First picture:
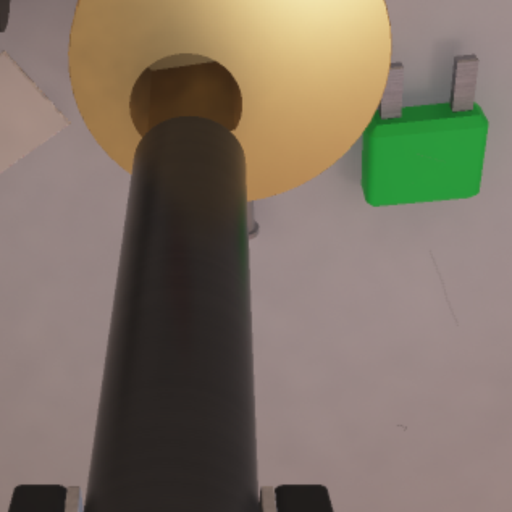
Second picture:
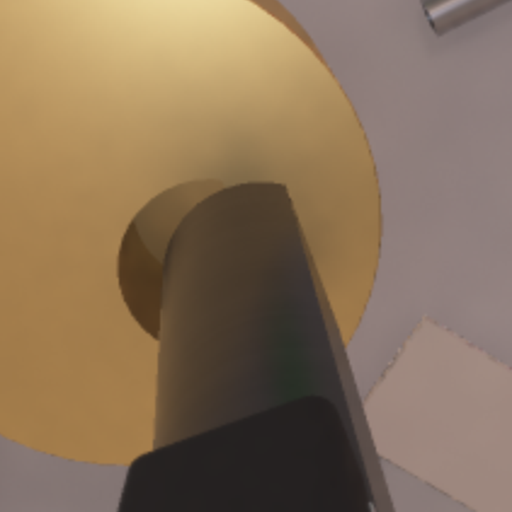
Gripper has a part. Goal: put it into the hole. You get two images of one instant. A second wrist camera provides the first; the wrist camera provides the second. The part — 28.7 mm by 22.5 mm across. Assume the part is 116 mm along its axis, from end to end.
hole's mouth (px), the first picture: (185, 107)
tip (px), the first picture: (189, 166)
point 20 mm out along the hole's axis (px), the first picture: (185, 146)
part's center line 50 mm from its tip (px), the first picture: (182, 294)
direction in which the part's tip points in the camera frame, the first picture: [0.04, -0.67, 0.74]
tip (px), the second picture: (260, 276)
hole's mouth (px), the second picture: (211, 270)
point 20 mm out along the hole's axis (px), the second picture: (212, 309)
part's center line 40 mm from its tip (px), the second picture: (278, 381)
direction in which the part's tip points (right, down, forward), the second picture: [-0.12, -0.38, 0.92]
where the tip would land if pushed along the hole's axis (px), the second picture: (257, 247)
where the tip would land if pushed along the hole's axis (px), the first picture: (189, 134)

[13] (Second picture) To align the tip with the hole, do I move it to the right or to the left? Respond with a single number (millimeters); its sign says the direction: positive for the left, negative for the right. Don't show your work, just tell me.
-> 7.4

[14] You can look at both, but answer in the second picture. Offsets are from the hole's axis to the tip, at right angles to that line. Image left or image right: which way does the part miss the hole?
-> Image right

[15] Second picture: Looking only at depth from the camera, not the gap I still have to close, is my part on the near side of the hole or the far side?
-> It's on the near side.

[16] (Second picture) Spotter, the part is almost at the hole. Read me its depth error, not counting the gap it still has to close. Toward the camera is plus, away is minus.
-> +3.4 mm

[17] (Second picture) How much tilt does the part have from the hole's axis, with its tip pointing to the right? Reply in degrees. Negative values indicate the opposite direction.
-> -1

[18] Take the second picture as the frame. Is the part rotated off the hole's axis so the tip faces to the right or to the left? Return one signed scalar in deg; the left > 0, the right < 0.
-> 1

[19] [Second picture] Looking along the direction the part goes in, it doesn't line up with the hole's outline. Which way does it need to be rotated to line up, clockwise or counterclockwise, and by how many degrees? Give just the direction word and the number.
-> counterclockwise 9

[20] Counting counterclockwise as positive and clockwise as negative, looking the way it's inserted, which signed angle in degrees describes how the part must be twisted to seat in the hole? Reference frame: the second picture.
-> 9°

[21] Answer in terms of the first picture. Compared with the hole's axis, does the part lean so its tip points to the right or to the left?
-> right

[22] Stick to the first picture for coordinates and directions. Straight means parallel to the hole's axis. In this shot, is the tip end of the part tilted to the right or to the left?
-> It's tilted to the right.
